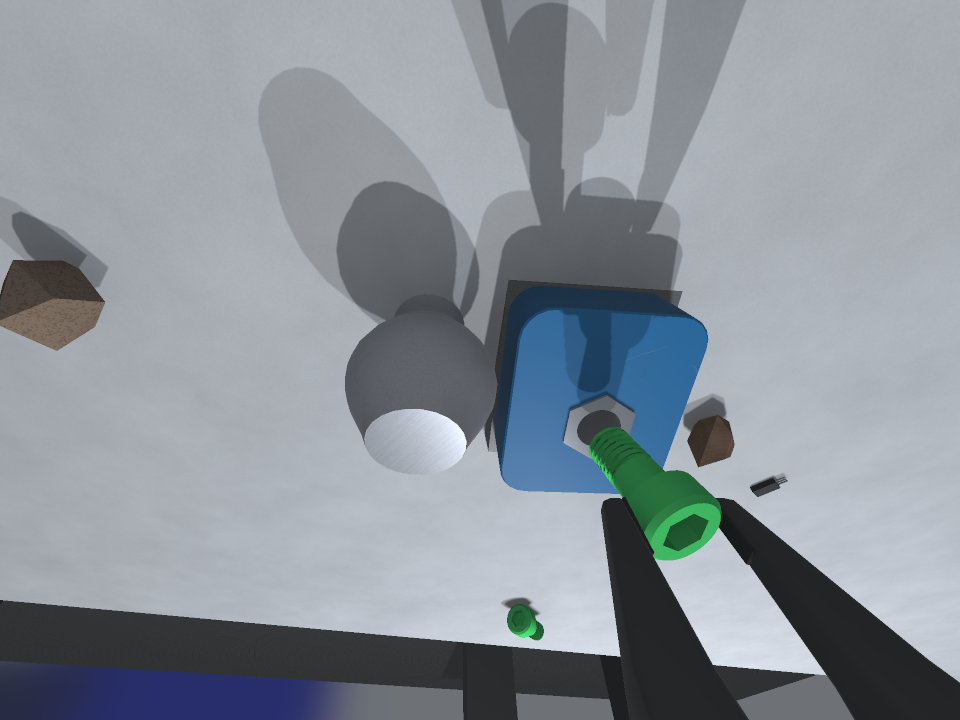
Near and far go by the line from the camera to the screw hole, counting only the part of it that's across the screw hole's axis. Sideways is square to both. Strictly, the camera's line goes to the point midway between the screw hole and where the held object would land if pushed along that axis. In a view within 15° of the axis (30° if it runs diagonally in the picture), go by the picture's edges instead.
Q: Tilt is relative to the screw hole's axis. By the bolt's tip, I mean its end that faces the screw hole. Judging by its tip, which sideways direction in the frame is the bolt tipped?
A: Left

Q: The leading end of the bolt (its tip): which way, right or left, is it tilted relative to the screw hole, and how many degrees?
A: Left, 9°

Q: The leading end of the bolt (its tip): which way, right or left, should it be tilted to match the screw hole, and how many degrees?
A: Right, 9°

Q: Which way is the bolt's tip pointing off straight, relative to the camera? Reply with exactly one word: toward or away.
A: toward

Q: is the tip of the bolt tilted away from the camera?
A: no

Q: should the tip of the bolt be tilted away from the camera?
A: yes

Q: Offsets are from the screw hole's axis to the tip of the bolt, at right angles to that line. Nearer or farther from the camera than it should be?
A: nearer
